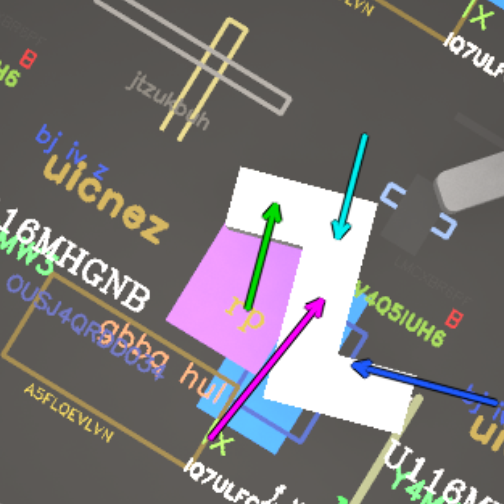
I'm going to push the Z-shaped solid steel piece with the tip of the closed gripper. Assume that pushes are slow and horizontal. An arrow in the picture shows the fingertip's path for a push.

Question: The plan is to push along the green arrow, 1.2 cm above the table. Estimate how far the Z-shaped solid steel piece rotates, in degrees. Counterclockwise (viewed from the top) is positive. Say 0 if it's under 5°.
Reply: -18

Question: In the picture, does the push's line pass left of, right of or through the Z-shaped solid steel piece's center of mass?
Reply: Left of it

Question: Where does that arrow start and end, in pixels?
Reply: From (247, 308) to (275, 205)
